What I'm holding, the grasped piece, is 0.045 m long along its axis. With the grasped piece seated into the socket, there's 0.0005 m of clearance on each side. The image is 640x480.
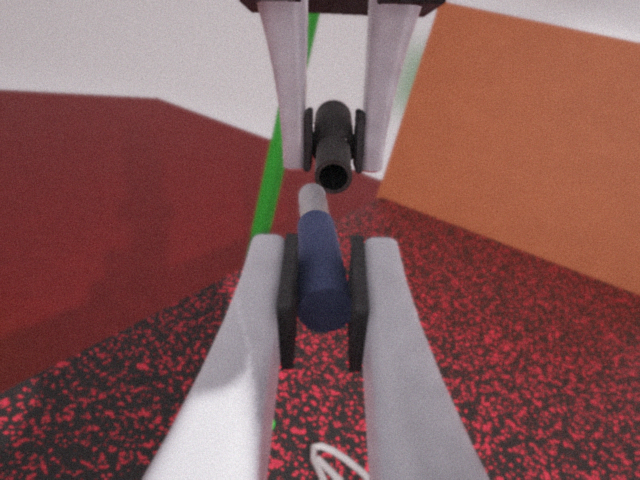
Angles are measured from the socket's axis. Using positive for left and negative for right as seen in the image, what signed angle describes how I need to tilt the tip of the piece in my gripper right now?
-5°
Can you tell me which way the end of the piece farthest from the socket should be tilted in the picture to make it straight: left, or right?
Left
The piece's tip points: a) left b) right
a
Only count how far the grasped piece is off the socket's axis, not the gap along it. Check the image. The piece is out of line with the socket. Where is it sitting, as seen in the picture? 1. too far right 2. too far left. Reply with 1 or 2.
2
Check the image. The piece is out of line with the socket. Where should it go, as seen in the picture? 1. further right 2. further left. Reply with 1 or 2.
1
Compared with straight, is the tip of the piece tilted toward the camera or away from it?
The tip is tilted 5° away from the camera.
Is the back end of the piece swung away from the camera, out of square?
No
